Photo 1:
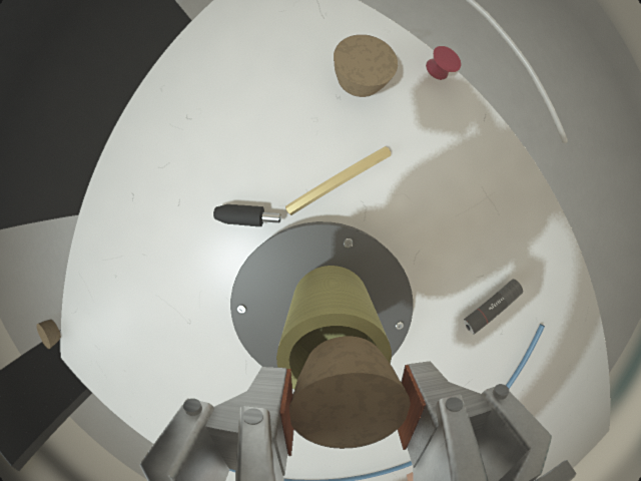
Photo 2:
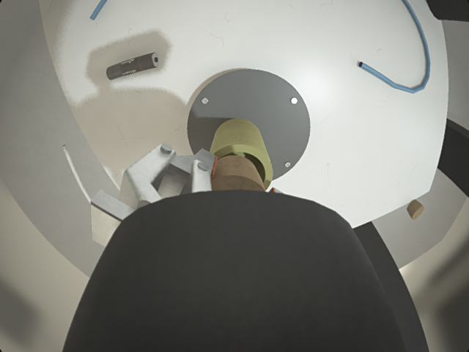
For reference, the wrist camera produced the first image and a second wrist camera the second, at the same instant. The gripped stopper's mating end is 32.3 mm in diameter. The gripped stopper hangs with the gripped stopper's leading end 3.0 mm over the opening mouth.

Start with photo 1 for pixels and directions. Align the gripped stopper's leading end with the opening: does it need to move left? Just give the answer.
Yes

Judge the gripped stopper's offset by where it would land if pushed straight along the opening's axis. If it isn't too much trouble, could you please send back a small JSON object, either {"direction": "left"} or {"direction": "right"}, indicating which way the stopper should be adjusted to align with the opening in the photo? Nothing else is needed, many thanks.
{"direction": "left"}

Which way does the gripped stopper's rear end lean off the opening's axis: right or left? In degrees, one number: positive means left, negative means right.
0

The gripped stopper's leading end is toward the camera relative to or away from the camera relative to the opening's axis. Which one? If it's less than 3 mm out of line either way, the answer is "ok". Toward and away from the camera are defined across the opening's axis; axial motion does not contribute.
ok

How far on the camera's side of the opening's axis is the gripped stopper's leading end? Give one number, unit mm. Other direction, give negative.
-0.6

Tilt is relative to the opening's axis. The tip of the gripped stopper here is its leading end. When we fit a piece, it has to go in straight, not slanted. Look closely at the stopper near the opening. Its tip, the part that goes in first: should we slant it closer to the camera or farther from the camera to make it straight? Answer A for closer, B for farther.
A

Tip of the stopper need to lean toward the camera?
Yes
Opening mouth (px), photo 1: (334, 363)
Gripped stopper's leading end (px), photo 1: (345, 368)
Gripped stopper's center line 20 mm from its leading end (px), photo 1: (349, 408)
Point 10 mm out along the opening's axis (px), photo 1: (335, 381)
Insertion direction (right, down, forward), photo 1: [0.01, -0.18, 0.98]
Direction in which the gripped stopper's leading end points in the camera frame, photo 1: [0.02, -0.15, 0.99]
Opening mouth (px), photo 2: (238, 176)
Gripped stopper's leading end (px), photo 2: (233, 176)
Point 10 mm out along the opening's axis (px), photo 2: (238, 185)
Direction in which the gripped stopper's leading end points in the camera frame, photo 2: [0.02, -0.58, 0.82]
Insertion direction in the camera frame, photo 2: [0.01, -0.55, 0.84]
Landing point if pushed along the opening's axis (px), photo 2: (233, 173)
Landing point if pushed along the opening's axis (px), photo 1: (344, 363)
